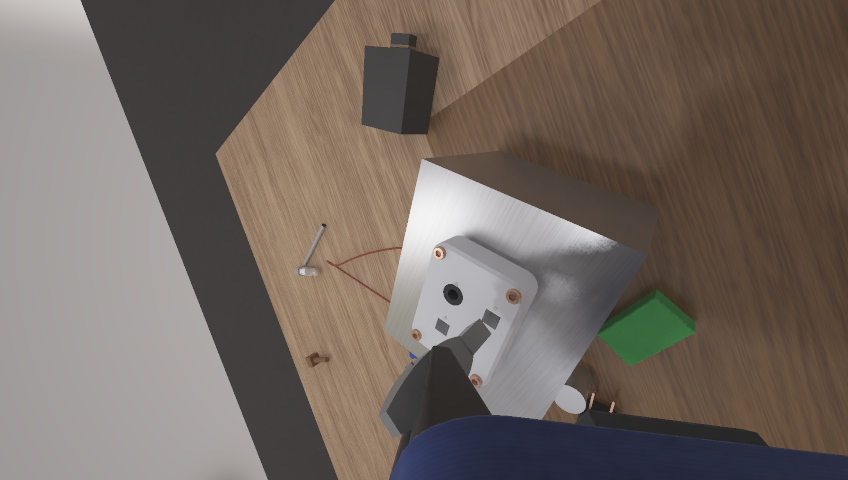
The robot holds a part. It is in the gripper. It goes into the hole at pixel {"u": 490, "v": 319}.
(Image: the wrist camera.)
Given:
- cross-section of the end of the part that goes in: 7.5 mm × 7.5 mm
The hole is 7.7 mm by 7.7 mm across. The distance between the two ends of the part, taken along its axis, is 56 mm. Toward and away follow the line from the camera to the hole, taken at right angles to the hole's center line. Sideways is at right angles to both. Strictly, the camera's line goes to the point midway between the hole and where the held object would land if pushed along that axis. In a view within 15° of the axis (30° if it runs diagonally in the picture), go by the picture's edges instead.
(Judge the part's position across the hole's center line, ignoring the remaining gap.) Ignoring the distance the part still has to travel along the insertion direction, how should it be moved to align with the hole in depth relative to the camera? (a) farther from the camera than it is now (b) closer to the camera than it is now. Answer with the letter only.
a
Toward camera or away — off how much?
8 mm toward the camera.
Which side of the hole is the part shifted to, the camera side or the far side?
The camera side, 8 mm.
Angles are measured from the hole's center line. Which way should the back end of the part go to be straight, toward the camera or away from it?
Away from the camera, by 3°.
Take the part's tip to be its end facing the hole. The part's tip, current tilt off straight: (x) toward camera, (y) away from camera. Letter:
y
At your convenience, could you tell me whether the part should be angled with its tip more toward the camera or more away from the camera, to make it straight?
Toward
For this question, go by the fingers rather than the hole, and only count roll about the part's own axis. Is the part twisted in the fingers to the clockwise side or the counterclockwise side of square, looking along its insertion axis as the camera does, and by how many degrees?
the clockwise side, 22 degrees
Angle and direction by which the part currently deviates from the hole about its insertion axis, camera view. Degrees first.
26° clockwise
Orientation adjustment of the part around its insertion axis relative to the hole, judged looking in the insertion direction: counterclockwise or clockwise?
counterclockwise
